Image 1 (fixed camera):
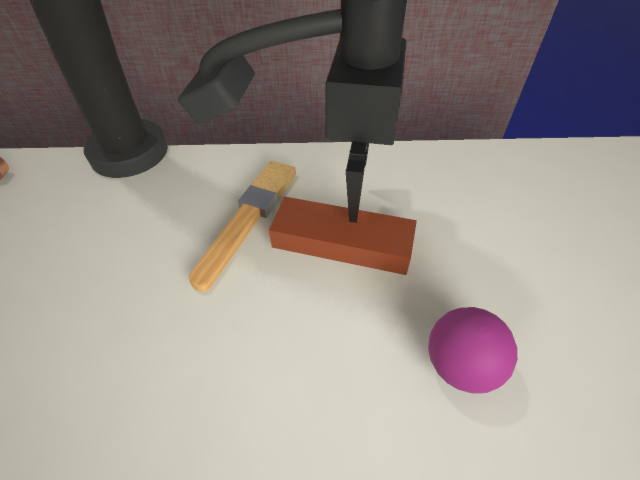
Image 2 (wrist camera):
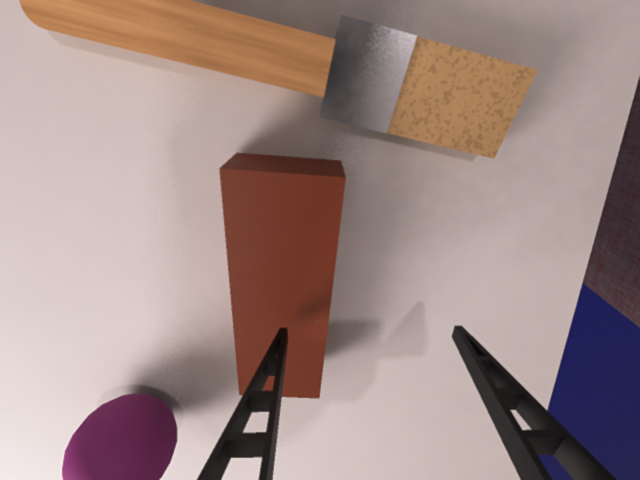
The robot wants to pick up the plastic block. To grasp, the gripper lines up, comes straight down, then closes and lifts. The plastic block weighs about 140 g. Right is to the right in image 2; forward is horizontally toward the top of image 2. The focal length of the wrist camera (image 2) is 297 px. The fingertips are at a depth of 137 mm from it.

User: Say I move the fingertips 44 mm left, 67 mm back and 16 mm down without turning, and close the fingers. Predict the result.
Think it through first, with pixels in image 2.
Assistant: Open fingertips: (225, 392) and (348, 390)
Their height above the table: 15 mm
Way in: clear.
Between the pads: nothing. They close 5 mm to the side of it.
Answer: The fingers miss it, and close on air.
